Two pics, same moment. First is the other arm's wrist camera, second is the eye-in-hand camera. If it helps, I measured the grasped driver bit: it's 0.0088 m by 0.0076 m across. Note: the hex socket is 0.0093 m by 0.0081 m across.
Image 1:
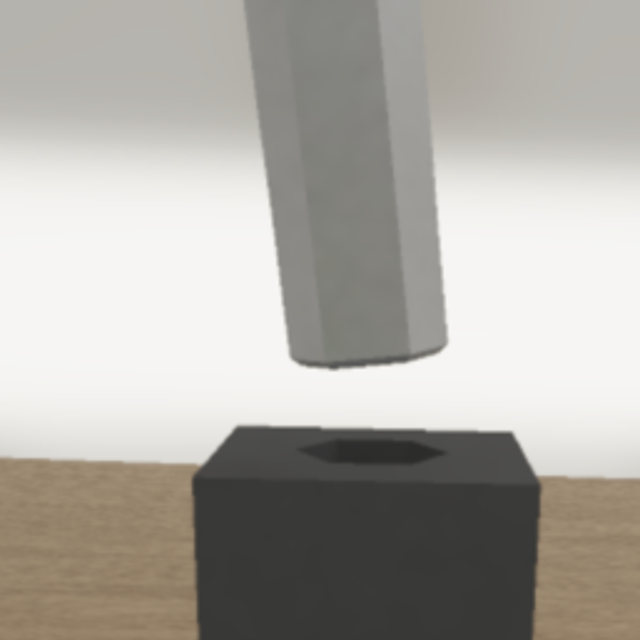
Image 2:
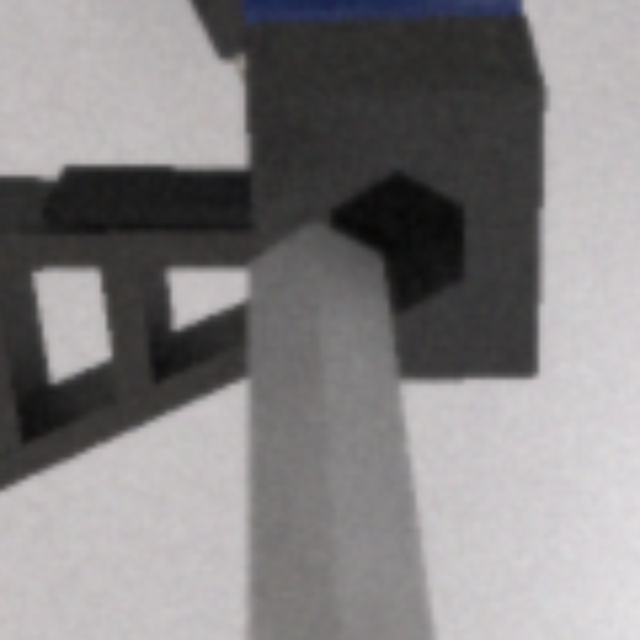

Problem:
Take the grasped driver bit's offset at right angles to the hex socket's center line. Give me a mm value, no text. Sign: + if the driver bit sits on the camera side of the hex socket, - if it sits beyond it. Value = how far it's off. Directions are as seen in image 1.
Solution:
5
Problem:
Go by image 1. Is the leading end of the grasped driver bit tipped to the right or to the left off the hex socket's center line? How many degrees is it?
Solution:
right, 7°
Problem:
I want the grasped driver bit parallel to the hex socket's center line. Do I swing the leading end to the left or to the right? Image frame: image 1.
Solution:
left
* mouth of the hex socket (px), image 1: [372, 451]
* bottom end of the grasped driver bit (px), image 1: [370, 360]
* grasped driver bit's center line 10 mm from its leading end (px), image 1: [349, 167]
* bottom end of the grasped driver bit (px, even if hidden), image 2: [317, 292]
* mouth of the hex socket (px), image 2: [398, 244]
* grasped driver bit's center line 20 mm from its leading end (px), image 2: [327, 432]
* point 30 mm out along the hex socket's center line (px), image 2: [430, 511]
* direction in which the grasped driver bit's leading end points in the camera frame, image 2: [-0.06, -0.56, 0.83]
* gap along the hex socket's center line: 6 mm
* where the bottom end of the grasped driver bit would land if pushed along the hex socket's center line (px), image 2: [315, 246]
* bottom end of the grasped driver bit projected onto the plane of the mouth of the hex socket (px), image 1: [369, 467]
